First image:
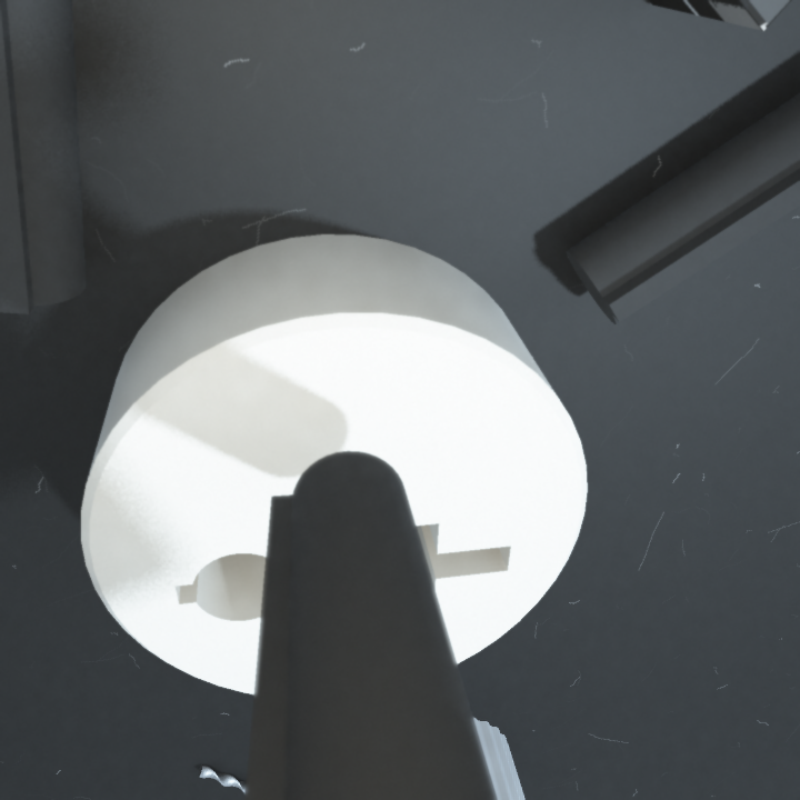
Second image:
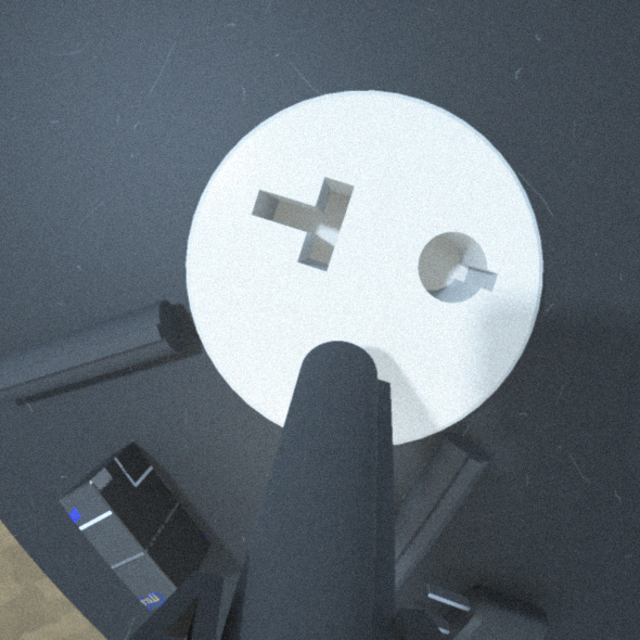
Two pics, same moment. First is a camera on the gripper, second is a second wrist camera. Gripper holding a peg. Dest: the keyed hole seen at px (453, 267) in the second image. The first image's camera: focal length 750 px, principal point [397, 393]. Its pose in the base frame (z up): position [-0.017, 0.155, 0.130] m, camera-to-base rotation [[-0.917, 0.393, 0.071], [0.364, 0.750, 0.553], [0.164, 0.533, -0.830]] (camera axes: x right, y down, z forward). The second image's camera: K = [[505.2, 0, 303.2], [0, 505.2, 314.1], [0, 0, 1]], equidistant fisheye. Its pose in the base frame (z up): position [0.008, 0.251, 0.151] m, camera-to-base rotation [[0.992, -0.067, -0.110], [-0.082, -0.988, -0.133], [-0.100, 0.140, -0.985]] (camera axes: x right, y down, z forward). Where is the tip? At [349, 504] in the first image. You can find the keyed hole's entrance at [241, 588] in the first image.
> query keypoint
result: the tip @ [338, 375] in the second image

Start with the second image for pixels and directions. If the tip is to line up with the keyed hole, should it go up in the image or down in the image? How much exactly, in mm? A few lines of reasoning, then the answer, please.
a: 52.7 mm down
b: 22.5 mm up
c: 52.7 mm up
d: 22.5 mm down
Tip at [338, 375], keyed hole at [453, 267]
Gap along the axis ≈ 14.4 mm
Pushed straight in, it lands at [340, 360]
Its miss has a component of 95.1 px down in the image
Scale that way ≈ 4.22 px/mm
Offset = 95.1 / 4.22 = 22.5 mm
Answer: b
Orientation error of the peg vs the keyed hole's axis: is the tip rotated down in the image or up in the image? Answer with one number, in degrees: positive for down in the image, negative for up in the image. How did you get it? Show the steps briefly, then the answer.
Tip at [338, 375]
50 mm back along its center line: [310, 559]
If it were straight, that would be at [323, 485]
The difference has a component of 80.7 px down in the image
At about 6.72 px/mm, that's 80.7 / 6.72 = 12.0 mm
Its rear end leans asin(12.0 / 50) = 14° that way, so its tip points up in the image
Answer: -14
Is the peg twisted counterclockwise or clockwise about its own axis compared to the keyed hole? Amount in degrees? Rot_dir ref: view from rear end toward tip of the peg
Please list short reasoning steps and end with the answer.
Across its tip, its midline runs from [295, 362] to [381, 389]
Matched to the keyed hole, that would run from [295, 362] to [381, 389]
So it's rolled about 0°
Answer: 0°
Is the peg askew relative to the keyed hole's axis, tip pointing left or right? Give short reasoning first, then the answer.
Tip at [338, 375]
50 mm back along its center line: [310, 559]
If it were straight, that would be at [323, 485]
The difference has a component of 13.2 px left
At about 8.13 px/mm, that's 13.2 / 8.13 = 1.6 mm
Its rear end leans asin(1.6 / 50) = 2° that way, so its tip points right
Answer: right
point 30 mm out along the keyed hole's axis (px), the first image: [239, 745]
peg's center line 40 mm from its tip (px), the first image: [375, 701]
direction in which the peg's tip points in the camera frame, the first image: [-0.12, -0.32, 0.94]
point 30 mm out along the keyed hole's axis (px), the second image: [485, 275]
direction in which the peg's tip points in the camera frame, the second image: [0.13, -0.37, 0.92]
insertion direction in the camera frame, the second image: [0.10, -0.14, 0.99]
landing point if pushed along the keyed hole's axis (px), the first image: [339, 444]
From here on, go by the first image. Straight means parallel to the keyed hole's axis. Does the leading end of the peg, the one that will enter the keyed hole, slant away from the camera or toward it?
away
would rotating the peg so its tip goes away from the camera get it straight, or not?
no
